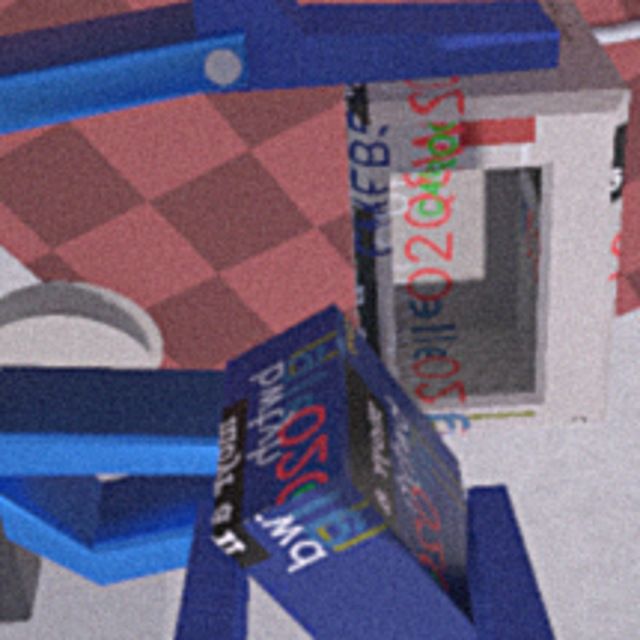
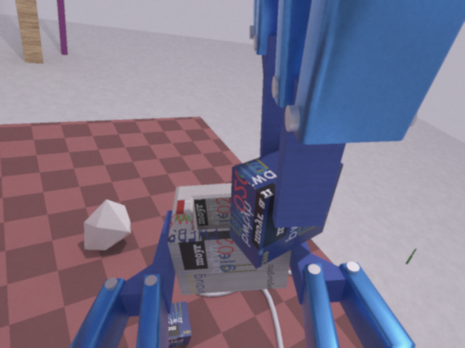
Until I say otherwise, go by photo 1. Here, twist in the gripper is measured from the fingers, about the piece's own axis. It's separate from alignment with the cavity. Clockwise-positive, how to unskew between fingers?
+30°

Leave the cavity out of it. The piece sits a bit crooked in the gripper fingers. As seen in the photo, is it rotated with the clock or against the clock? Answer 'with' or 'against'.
against

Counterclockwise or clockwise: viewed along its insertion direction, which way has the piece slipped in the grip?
It has slipped counterclockwise in the grip.

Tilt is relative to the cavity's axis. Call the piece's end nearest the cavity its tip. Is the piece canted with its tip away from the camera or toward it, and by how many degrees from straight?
Tip toward the camera, 4°

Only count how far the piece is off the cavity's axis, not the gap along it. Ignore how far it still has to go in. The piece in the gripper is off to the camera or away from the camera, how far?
Away from the camera, 16 mm.

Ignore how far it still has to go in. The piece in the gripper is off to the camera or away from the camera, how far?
Away from the camera, 16 mm.

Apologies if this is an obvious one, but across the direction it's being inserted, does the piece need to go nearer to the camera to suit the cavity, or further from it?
nearer

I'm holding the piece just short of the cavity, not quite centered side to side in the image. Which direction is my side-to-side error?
Leftward.

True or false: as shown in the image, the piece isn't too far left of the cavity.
False

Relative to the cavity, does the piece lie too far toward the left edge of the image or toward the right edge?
It lies too far toward the left edge.

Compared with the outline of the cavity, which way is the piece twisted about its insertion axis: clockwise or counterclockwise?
It's twisted counterclockwise.
